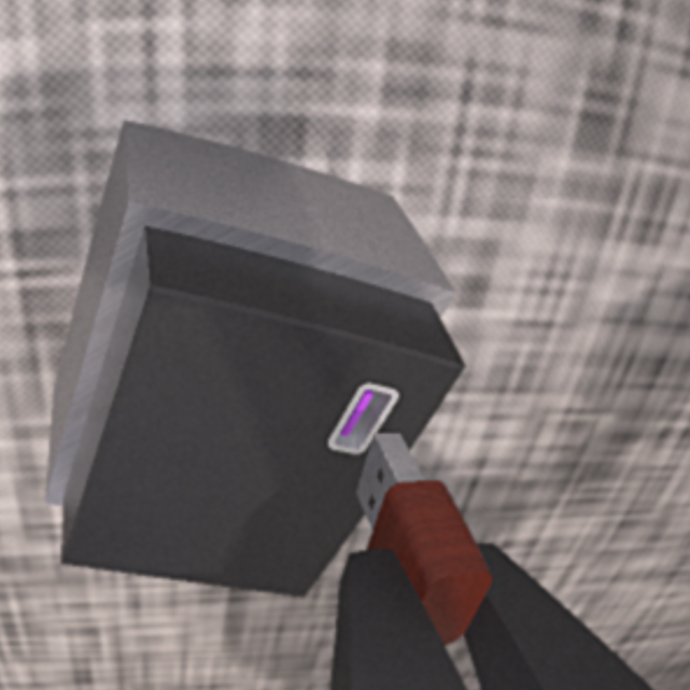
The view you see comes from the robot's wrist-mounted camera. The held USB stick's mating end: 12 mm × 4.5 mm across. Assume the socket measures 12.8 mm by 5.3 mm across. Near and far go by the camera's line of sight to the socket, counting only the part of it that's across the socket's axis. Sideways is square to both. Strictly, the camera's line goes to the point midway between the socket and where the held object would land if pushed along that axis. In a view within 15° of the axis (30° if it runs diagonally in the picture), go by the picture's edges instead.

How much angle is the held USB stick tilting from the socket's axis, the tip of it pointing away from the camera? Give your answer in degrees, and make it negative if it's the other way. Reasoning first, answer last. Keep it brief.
Tip at (377, 463)
20 mm back along its center line: (423, 560)
If it were straight, that would be at (409, 568)
The difference has a component of 3.4 px toward the camera
At about 4.06 px/mm, that's 3.4 / 4.06 = 0.8 mm
Its tail end leans asin(0.8 / 20) = 2° that way, so its tip points away from the camera
Final answer: 2
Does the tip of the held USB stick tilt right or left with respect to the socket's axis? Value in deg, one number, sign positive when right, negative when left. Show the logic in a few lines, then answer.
Tip at (377, 463)
20 mm back along its center line: (423, 560)
If it were straight, that would be at (409, 568)
The difference has a component of 15.2 px right
At about 7.24 px/mm, that's 15.2 / 7.24 = 2.1 mm
Its tail end leans asin(2.1 / 20) = 6° that way, so its tip points left
Final answer: -6
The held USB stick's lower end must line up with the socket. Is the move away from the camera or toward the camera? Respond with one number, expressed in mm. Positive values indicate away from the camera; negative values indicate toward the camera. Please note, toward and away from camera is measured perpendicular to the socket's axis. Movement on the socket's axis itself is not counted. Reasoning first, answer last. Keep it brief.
Tip at (377, 463), socket at (362, 419)
Gap along the axis ≈ 11.4 mm
Pushed straight in, it lands at (360, 413)
Its miss has a component of 7.0 px toward the camera
Scale that way ≈ 4.35 px/mm
Offset = 7.0 / 4.35 = 1.6 mm
Final answer: 1.6
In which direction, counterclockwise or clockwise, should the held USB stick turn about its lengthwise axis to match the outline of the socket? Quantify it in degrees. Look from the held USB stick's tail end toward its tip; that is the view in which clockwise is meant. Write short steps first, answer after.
Across its tip, its midline runs from (364, 463) to (390, 462)
Matched to the socket, that would run from (365, 461) to (389, 465)
So it's rolled about 13° counterclockwise
Final answer: Clockwise, 13 deg
